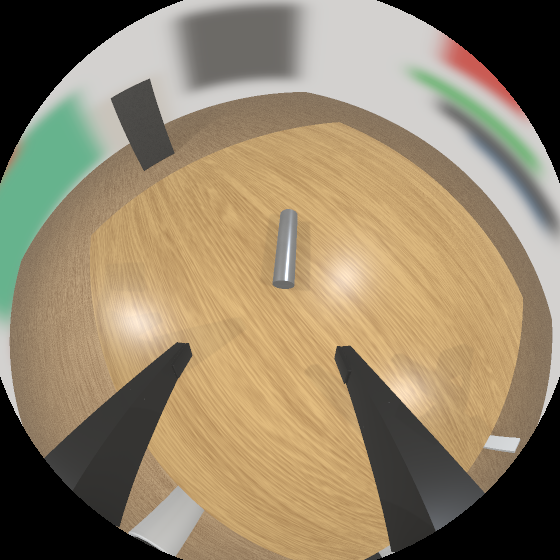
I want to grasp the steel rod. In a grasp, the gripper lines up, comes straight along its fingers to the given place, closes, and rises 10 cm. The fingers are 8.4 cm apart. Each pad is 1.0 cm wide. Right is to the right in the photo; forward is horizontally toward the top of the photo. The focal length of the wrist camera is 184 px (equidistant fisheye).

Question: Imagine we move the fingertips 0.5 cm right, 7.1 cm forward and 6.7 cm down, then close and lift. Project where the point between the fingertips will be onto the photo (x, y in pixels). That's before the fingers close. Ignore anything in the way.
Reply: (273, 283)

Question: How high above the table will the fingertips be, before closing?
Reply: 1.2 cm

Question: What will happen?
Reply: It slips out of the fingers as they lift.
